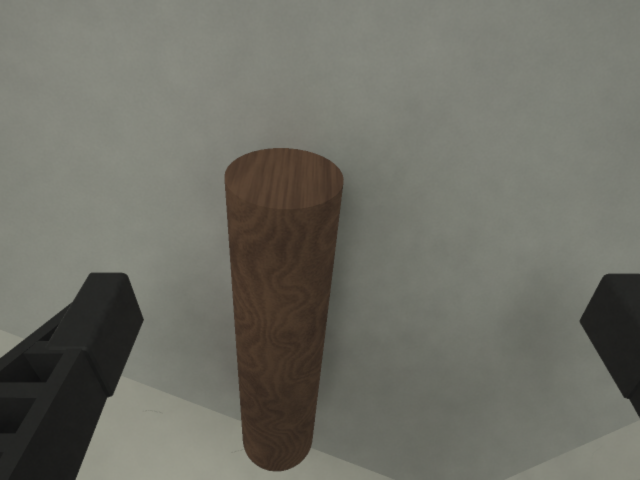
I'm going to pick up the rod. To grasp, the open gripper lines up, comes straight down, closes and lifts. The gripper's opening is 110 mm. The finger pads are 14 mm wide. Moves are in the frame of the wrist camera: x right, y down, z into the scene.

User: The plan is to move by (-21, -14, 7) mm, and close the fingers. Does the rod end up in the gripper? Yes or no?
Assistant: No

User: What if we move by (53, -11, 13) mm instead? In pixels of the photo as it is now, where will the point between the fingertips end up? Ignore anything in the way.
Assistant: (553, 251)
